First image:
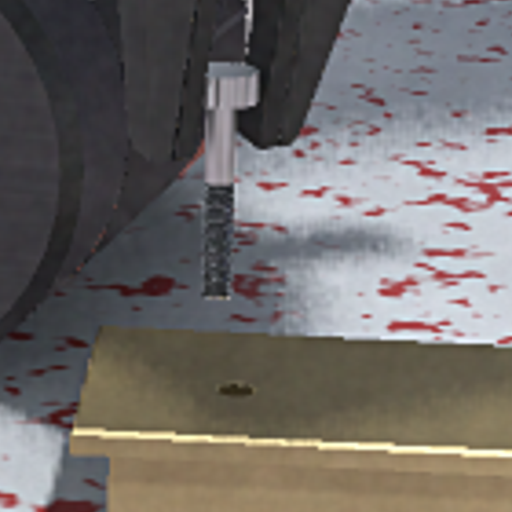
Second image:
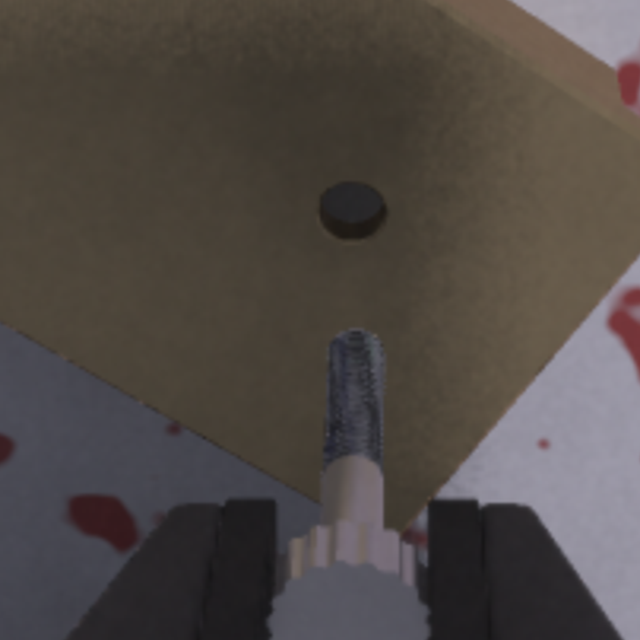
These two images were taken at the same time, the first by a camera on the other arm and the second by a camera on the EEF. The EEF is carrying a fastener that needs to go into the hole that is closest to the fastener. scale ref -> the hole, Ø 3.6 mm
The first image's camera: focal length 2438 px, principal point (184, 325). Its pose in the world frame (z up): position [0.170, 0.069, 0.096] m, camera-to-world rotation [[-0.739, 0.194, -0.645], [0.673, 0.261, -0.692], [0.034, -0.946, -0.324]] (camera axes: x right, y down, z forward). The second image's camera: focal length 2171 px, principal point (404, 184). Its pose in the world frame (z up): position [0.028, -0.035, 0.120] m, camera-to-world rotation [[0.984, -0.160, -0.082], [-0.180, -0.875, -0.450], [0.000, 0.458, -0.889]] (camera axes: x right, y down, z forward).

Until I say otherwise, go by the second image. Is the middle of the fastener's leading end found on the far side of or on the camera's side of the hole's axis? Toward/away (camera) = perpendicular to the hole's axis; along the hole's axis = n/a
Far side
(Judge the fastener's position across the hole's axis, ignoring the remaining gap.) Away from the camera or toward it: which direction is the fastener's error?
Away from the camera.
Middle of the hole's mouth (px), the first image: (236, 389)
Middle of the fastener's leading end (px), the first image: (216, 295)
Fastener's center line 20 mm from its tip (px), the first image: (221, 93)
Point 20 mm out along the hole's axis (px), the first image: (244, 190)
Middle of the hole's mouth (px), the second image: (351, 213)
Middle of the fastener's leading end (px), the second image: (356, 351)
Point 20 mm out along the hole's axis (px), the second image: (342, 413)
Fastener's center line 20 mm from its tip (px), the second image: (349, 594)
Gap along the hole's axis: 8.6 mm
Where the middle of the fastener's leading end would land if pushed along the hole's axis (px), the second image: (359, 270)
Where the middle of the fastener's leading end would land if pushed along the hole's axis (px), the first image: (212, 378)
